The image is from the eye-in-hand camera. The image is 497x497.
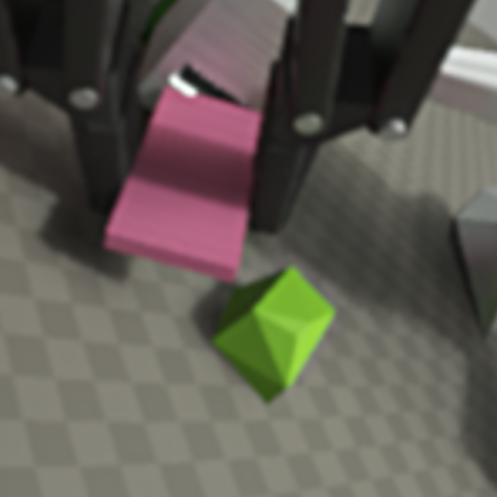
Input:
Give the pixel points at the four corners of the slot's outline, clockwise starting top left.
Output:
(186, 65), (268, 123), (255, 137), (173, 79)
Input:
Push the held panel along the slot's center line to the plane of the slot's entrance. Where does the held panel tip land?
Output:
(212, 103)
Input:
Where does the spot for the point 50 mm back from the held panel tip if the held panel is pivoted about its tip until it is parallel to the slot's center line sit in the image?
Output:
(196, 217)
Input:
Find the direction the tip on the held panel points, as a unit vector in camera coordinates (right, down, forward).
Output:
[0.12, -0.47, 0.87]
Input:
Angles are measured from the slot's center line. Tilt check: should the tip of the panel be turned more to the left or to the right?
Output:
left
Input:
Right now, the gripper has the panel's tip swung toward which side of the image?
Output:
Right
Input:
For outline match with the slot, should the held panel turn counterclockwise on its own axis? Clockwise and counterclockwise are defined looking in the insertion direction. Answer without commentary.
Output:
no
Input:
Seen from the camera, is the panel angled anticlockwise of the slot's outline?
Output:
Yes
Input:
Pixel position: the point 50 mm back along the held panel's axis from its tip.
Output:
(184, 208)
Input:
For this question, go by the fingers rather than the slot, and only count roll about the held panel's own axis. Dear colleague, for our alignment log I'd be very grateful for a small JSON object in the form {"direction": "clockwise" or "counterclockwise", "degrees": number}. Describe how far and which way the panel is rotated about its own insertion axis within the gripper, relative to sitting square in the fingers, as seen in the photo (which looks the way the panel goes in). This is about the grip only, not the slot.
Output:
{"direction": "clockwise", "degrees": 8}
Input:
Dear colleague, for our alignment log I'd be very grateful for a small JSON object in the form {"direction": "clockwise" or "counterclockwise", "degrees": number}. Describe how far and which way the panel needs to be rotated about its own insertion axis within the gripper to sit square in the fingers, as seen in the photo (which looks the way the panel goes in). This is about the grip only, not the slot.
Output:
{"direction": "counterclockwise", "degrees": 8}
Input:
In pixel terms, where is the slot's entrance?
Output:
(221, 101)
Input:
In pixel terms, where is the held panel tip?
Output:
(212, 106)
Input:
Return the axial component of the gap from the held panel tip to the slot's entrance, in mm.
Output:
1.6 mm
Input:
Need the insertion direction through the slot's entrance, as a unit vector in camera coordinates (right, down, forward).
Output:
[0.07, -0.51, 0.86]
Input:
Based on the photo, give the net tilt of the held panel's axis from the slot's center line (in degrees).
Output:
4 degrees
